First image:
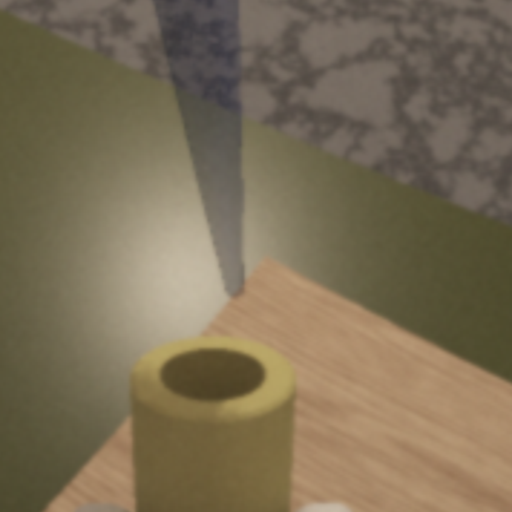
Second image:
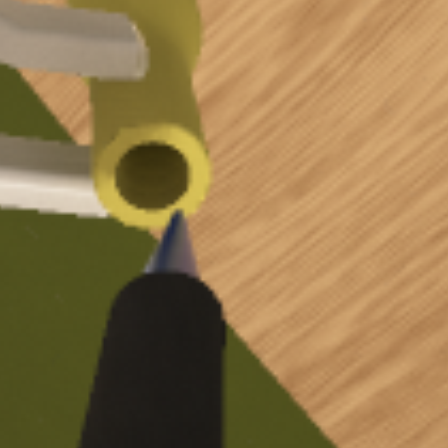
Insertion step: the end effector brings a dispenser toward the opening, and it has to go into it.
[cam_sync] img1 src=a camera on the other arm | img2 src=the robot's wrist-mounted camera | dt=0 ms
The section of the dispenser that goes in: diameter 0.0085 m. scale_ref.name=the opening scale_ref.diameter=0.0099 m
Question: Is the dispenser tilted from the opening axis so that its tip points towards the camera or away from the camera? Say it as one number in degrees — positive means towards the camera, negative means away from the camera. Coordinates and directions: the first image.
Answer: -7.1
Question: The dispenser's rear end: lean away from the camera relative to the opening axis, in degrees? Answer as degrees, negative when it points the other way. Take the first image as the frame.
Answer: -7.1
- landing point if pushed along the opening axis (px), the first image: x=234, y=355
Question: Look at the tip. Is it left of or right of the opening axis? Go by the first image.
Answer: right
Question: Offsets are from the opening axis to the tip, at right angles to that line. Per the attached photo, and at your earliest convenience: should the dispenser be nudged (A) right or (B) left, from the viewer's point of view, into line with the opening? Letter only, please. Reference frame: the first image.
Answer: B
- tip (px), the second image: x=178, y=216
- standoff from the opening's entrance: 7 mm
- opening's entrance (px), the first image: x=212, y=373
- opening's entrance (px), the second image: x=152, y=176
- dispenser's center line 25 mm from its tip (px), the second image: x=171, y=281
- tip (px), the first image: x=235, y=292
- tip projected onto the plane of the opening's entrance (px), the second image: x=175, y=194
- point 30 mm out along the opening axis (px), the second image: x=166, y=281
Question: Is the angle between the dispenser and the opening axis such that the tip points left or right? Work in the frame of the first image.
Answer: right
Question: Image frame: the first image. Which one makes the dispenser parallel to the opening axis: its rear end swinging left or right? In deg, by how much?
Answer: 6.7 degrees right
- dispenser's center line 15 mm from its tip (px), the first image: x=216, y=149
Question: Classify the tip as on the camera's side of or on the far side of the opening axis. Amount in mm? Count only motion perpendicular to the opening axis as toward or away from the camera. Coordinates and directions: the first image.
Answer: 3 mm to the far side
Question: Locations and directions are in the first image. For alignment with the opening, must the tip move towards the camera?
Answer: yes
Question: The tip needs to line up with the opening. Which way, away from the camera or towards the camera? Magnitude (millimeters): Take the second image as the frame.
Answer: 3 mm towards
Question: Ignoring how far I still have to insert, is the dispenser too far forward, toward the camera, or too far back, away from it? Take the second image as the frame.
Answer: It's too far back.
